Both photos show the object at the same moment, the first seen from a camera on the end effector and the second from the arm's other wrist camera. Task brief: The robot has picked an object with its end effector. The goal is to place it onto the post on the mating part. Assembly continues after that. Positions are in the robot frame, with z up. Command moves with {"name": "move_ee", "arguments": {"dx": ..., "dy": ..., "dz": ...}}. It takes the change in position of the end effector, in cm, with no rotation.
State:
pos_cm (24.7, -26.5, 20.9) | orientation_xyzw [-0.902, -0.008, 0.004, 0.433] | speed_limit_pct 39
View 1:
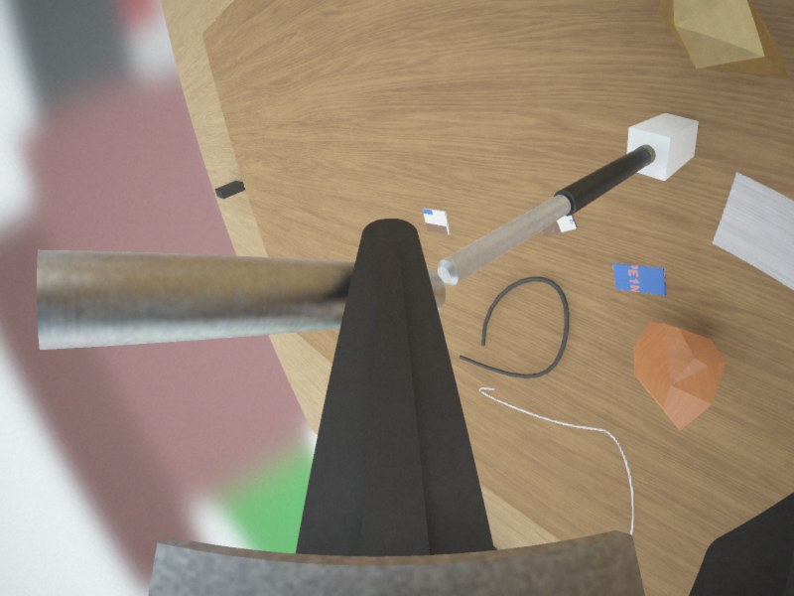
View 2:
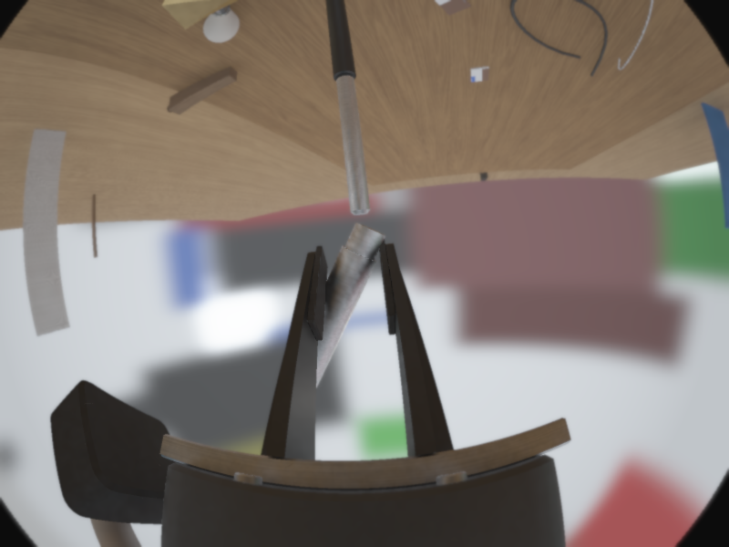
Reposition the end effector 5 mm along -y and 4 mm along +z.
{"name": "move_ee", "arguments": {"dx": 0.0, "dy": -0.5, "dz": 0.4}}
